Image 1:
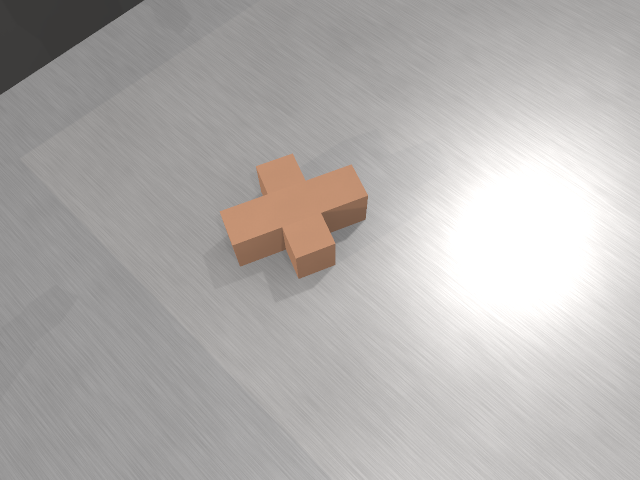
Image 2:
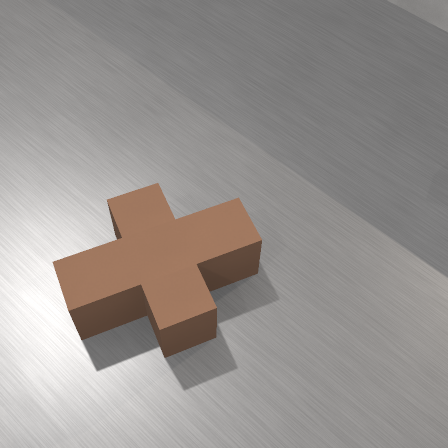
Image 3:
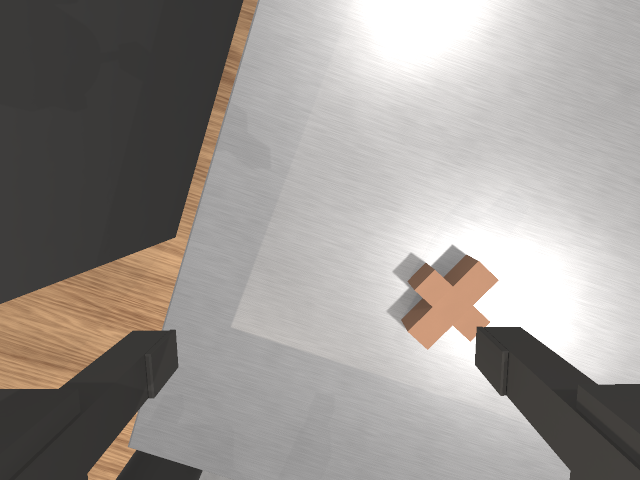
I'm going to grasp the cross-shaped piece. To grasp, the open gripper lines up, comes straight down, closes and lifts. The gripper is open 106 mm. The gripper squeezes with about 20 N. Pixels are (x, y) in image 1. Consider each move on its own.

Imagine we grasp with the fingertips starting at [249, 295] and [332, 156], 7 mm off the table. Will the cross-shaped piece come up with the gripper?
Yes

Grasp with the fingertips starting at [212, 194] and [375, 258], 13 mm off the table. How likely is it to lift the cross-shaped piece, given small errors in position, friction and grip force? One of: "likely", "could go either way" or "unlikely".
likely

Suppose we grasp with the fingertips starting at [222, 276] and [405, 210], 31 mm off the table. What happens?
The fingers miss it, and close on air.

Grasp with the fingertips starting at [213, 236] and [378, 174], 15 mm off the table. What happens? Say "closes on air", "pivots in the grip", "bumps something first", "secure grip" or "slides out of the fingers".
secure grip

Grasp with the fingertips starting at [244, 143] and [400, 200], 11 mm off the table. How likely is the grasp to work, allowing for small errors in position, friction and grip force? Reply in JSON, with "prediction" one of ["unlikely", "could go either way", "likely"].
{"prediction": "unlikely"}

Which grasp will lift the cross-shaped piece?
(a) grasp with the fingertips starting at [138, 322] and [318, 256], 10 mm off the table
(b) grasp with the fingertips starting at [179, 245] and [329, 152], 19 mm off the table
(b)
